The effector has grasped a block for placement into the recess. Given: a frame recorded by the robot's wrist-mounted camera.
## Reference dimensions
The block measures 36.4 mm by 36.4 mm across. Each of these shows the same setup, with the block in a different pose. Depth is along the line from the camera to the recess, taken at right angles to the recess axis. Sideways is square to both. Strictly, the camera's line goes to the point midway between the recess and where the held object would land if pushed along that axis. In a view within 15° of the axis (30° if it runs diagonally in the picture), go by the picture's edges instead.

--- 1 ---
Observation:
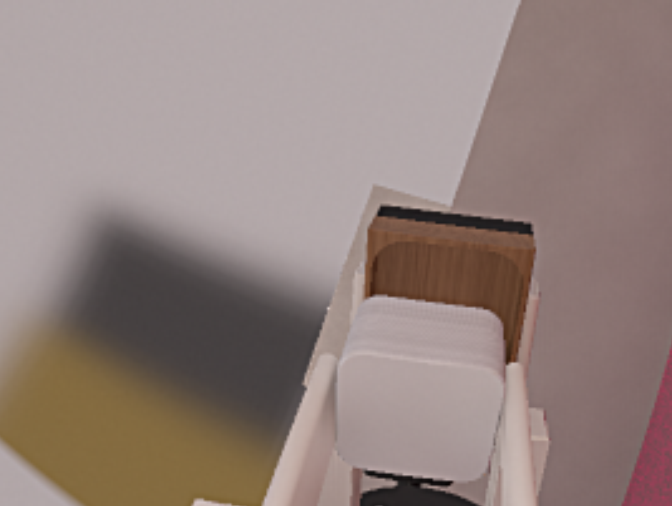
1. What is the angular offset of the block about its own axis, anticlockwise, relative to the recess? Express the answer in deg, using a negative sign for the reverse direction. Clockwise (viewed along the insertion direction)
-1
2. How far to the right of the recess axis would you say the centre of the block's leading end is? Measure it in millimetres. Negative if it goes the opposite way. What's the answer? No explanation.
-2.5
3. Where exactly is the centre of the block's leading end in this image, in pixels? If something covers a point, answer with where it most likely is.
(425, 361)

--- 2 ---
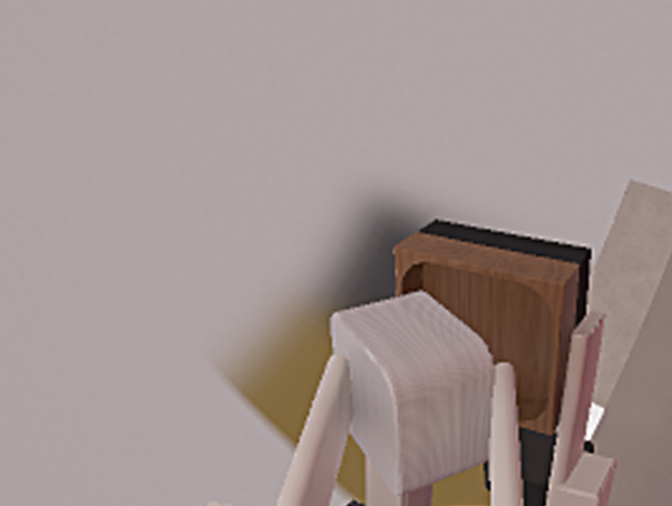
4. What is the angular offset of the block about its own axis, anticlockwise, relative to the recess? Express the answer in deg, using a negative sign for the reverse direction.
0
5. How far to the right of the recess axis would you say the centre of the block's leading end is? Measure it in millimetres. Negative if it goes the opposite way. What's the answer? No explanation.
1.4
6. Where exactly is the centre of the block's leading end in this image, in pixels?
(452, 375)

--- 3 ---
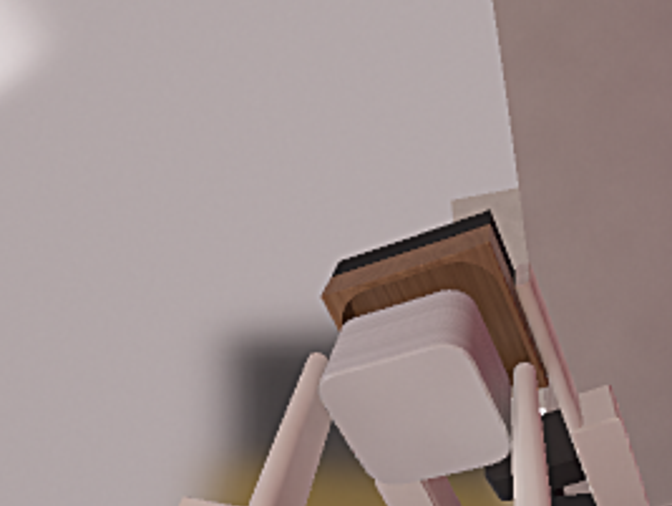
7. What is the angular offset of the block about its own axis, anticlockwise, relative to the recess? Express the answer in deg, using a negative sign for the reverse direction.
0
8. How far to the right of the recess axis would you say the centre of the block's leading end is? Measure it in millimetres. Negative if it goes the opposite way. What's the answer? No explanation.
-2.3
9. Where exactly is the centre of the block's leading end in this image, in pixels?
(425, 361)

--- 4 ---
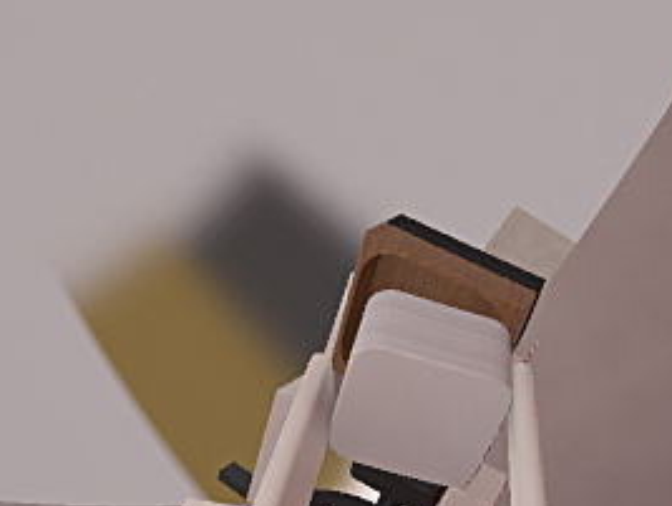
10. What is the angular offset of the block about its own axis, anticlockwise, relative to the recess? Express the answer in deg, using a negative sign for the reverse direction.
-1
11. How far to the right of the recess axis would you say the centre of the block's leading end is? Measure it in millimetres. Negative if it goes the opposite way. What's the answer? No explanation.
4.9
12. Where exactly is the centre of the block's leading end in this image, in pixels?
(424, 361)
